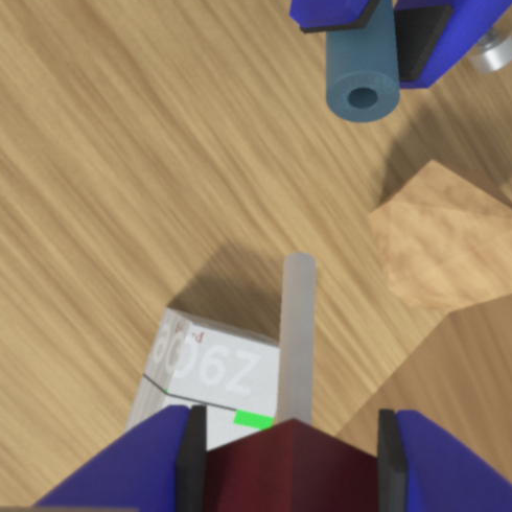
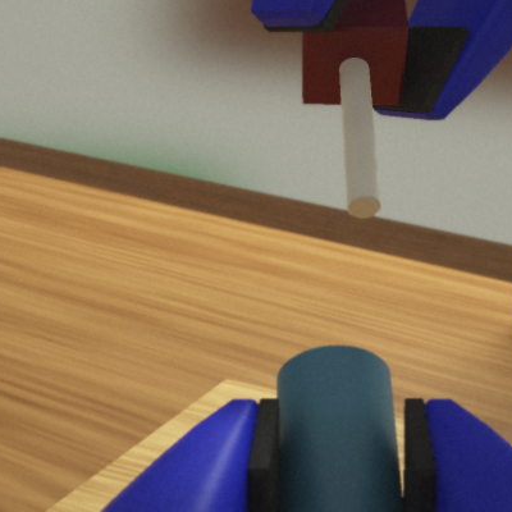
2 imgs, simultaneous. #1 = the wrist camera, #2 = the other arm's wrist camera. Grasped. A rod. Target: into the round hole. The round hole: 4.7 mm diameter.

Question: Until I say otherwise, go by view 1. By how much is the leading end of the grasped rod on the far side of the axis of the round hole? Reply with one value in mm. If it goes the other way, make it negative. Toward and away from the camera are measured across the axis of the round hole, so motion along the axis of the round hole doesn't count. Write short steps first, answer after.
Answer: View 1: tip at [300, 260], round hole at [362, 99]
View 2: tip at [363, 208], round hole at [333, 375]
Let g be the gap along the axis, d the offset away from view 1's camera, and s the offset to the right in view 1
s ≈ -9.4 mm
In view 1 it looks 21.3 mm out along the axis: 0.71 g + 0.7 d + 0.03 s = 21.3
In view 2 it looks 20.5 mm out along the axis: 0.84 g - 0.33 d + 0.43 s = 20.5
Solving: g = 29.6 mm, d = 0.9 mm
Answer: +0.9

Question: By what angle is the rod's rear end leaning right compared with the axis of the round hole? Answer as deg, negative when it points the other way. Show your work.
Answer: Tip at [300, 260]
30 mm back along its center line: [291, 476]
If it were straight, that would be at [296, 477]
The difference has a component of 4.4 px left
At about 8.73 px/mm, that's 4.4 / 8.73 = 0.5 mm
Its rear end leans asin(0.5 / 30) = 1° that way, so its tip points right
Answer: -1

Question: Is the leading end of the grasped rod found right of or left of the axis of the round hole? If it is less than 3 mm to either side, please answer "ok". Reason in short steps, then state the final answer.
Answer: Tip at [300, 260], round hole at [362, 99]
Gap along the axis ≈ 29.5 mm
Pushed straight in, it lands at [302, 104]
Its miss has a component of 60.1 px left
Scale that way ≈ 6.4 px/mm
Offset = 60.1 / 6.4 = 9.4 mm
Answer: left

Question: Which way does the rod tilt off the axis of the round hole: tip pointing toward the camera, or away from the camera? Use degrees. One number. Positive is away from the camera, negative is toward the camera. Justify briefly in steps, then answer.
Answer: Tip at [300, 260]
30 mm back along its center line: [291, 476]
If it were straight, that would be at [296, 477]
The difference has a component of 0.6 px toward the camera
At about 3.25 px/mm, that's 0.6 / 3.25 = 0.2 mm
Its rear end leans asin(0.2 / 30) = 0° that way
Answer: 0
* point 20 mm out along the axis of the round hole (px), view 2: [325, 225]
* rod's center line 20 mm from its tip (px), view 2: [356, 102]
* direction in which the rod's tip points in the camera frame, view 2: [0.04, 0.69, -0.72]
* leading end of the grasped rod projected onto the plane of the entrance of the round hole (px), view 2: [382, 414]
